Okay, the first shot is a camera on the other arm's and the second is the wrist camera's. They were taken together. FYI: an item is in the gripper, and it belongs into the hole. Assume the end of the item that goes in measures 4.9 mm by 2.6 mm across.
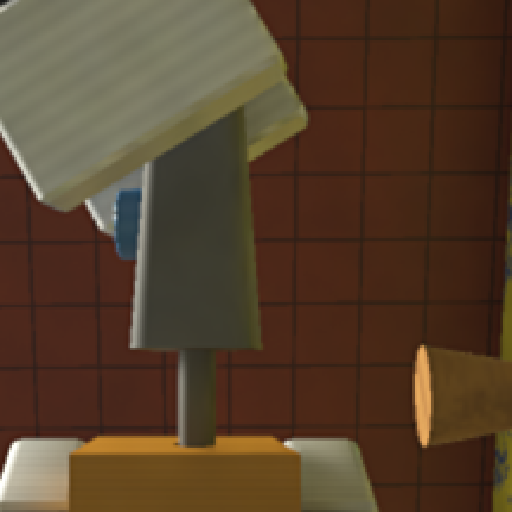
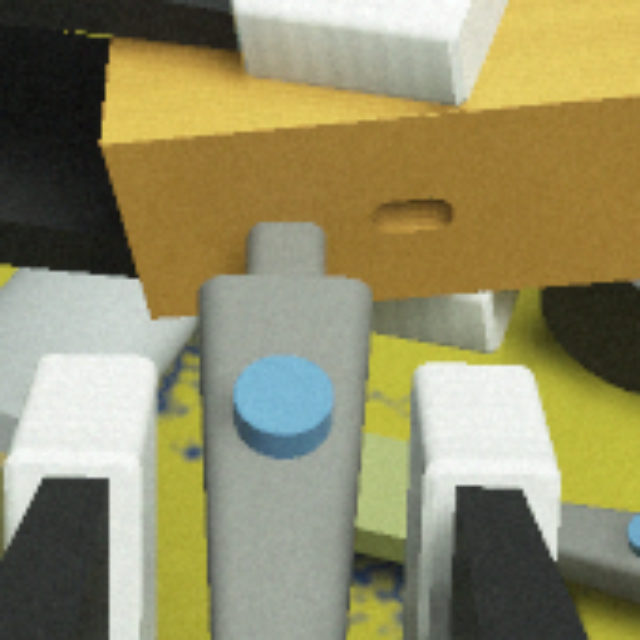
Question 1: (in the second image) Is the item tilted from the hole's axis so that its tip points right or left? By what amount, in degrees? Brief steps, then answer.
Tip at (286, 234)
20 mm back along its center line: (281, 495)
If it were straight, that would be at (281, 495)
The difference has a component of 0.0 px left
At about 17.58 px/mm, that's 0.0 / 17.58 = 0.0 mm
Its back end leans asin(0.0 / 20) = 0° that way
Answer: 0 degrees
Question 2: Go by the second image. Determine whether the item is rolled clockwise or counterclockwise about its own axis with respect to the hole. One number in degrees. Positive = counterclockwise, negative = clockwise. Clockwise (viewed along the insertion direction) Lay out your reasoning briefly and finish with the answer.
Across its tip, its midline runs from (248, 233) to (325, 235)
Matched to the hole, that would run from (248, 238) to (325, 231)
So it's rolled about 9° clockwise
Answer: -9
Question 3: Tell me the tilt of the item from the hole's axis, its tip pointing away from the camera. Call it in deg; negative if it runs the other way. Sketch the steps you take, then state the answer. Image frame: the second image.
Tip at (286, 234)
20 mm back along its center line: (281, 495)
If it were straight, that would be at (281, 495)
The difference has a component of 0.0 px farther from the camera
At about 10.41 px/mm, that's 0.0 / 10.41 = 0.0 mm
Its back end leans asin(0.0 / 20) = 0° that way
Answer: 0
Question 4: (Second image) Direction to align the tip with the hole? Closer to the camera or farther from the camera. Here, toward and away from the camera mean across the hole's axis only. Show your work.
The second image: tip at (286, 234), hole at (412, 215)
The first image: tip at (197, 445), hole at (189, 443)
Let g be the gap along the axis, d the offset away from the second image's camera, and s the offset to the right in the second image
s ≈ -7.9 mm
In the second image it looks 1.0 mm out along the axis: 0.74 g + 0.68 d + 0.03 s = 1.0
In the first image it looks 0.6 mm across the axis (right is positive): 0.99 d + 0.12 s = 0.6
Solving: g = 0.2 mm, d = 1.6 mm
Answer: closer
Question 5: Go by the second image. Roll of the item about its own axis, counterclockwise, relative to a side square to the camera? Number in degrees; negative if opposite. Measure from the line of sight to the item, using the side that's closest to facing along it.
0
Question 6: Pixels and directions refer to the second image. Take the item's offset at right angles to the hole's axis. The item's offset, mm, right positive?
-7.9 mm
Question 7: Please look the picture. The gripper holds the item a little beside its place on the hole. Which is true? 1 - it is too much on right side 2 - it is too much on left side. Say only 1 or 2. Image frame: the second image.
2
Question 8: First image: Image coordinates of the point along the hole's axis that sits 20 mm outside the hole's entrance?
(189, 206)
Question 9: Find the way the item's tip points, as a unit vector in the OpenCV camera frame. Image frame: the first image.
[0.00, 1.00, -0.08]
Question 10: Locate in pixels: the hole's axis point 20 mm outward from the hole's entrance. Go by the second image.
(420, 476)
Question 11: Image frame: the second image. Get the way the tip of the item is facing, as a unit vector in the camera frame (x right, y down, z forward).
[0.02, -0.72, 0.70]
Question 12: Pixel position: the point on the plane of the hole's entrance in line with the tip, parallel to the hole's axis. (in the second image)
(286, 232)
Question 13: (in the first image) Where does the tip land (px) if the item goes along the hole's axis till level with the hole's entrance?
(197, 447)
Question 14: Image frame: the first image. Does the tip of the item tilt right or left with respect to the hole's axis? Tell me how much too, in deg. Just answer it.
0 degrees
